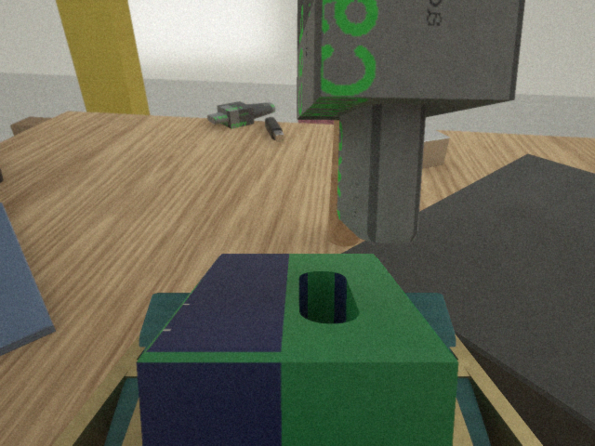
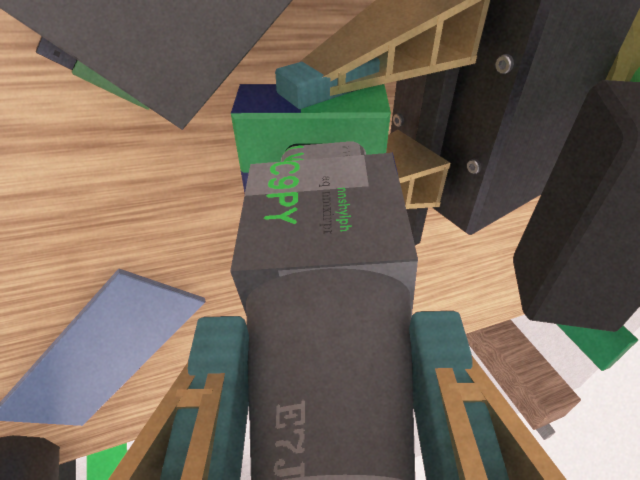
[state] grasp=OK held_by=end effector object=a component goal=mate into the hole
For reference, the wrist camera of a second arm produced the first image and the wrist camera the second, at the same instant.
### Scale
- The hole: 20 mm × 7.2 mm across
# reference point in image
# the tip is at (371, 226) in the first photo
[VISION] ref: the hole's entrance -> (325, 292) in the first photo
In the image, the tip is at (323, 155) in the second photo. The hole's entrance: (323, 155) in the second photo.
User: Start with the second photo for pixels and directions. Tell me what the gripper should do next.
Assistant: Roll the component 5° clockwise, as seen from its back end. Shift the component 6 mm further from the camera. Then slide it straight in.

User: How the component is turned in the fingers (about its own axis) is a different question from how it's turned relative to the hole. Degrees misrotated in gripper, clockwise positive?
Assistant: -3°

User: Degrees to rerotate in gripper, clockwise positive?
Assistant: +3°
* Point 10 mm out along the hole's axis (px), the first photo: (326, 219)
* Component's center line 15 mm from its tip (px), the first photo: (376, 108)
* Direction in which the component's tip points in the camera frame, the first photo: [-0.01, 0.98, 0.19]
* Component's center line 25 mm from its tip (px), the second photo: (325, 228)
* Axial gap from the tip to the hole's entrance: 9 mm
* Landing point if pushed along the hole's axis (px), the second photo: (323, 135)
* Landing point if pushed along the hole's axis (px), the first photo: (369, 293)
